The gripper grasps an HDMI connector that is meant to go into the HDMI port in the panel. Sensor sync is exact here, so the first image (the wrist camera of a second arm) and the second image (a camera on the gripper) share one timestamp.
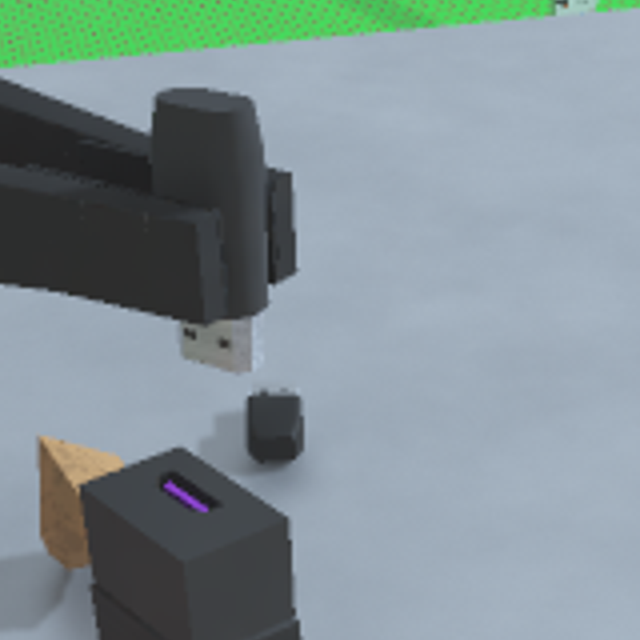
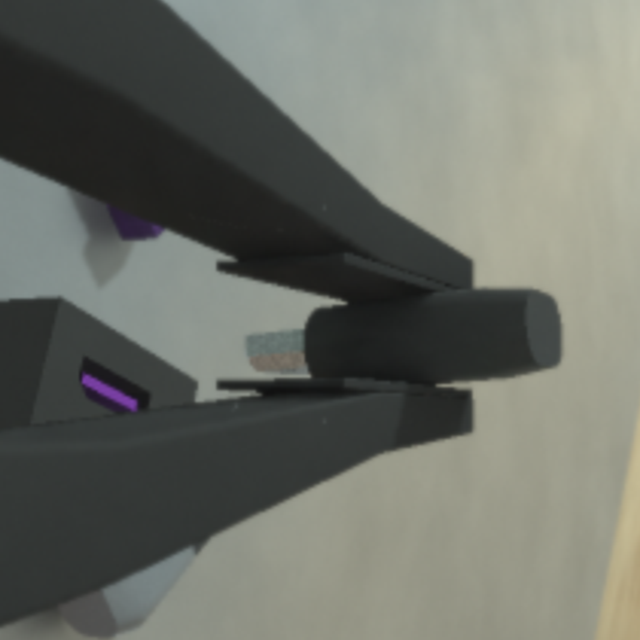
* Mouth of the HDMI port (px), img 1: [184, 492]
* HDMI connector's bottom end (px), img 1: [217, 361]
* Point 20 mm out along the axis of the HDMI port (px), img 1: [172, 374]
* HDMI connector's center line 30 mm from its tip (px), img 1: [207, 152]
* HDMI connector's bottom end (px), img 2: [274, 356]
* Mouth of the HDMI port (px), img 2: [115, 392]
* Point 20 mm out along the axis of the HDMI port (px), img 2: [242, 390]
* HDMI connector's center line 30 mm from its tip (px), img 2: [489, 334]
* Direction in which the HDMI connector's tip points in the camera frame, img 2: [-0.92, 0.06, 0.39]
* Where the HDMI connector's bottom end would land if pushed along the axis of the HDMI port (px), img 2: [140, 360]
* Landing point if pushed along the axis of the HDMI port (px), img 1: [228, 488]
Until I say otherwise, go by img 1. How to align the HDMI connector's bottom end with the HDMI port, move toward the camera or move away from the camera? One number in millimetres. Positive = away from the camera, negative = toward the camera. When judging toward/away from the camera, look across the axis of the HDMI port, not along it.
0.0
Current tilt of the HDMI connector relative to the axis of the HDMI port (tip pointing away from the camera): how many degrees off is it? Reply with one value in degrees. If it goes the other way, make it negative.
-2.8
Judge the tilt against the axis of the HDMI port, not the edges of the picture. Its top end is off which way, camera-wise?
Away from the camera.
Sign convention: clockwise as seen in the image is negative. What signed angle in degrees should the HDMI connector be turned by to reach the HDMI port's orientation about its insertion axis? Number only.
-18.0
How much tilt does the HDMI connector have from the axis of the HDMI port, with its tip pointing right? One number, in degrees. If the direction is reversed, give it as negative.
-2.1
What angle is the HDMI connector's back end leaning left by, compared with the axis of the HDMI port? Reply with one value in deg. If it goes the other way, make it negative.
-2.1
